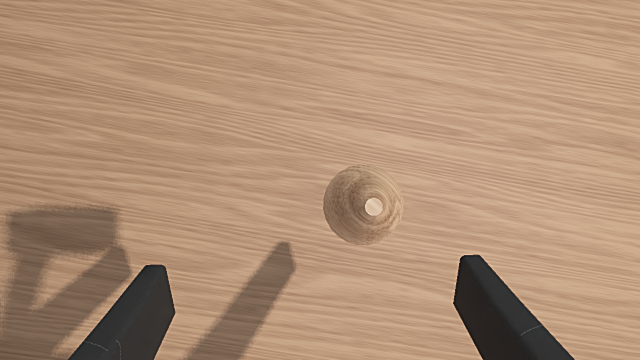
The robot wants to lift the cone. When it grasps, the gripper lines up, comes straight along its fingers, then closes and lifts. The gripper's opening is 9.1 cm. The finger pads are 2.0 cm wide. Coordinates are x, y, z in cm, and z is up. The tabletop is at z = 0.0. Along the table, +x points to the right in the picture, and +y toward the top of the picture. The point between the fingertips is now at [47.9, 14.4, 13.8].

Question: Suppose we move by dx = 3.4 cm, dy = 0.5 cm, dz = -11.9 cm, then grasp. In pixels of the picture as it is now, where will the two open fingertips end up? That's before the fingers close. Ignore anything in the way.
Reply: [296, 234] and [437, 230]

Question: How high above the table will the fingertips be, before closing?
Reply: 1.8 cm

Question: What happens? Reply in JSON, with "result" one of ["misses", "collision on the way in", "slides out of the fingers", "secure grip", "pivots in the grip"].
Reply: {"result": "slides out of the fingers"}

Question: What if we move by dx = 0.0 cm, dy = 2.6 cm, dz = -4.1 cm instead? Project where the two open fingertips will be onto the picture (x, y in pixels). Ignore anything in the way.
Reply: [207, 205] and [419, 199]

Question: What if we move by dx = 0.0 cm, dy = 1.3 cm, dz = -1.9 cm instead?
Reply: [191, 240] and [435, 233]

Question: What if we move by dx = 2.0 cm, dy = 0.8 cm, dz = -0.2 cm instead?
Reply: [234, 262] and [512, 254]

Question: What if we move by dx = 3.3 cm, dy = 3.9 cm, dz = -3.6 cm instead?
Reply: [285, 174] and [500, 168]

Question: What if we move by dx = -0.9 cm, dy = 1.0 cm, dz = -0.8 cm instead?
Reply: [152, 256] and [419, 248]

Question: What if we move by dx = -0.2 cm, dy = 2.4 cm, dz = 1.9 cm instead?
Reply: [135, 217] and [473, 207]

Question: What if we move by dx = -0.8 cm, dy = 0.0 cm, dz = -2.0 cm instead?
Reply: [170, 277] and [415, 269]
